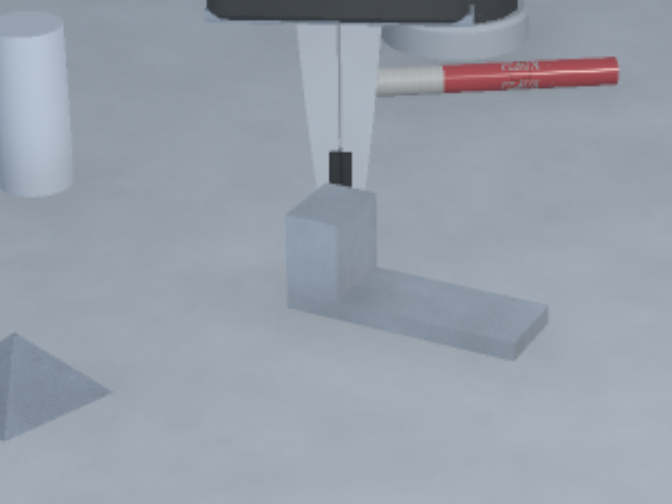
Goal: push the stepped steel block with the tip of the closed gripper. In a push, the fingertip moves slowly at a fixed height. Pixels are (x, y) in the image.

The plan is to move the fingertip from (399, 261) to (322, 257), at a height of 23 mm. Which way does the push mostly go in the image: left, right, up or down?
left

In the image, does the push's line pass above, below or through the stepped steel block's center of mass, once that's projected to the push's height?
Through it

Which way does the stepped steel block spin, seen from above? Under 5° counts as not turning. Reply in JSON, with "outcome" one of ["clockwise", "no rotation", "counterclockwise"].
{"outcome": "no rotation"}
